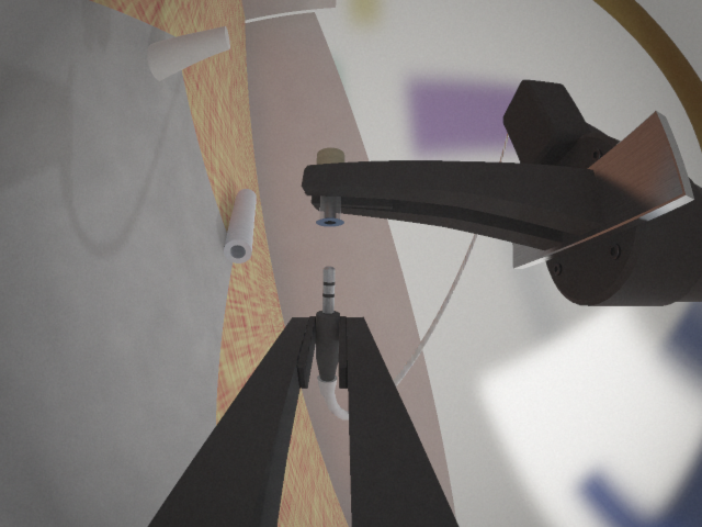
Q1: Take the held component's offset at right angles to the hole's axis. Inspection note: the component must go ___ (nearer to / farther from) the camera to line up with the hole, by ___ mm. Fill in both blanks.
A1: Farther from, 3 mm
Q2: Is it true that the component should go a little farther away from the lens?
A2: Yes
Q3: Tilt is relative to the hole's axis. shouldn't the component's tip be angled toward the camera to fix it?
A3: no
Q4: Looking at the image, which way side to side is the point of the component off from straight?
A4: Right
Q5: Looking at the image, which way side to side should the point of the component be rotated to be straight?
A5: Left
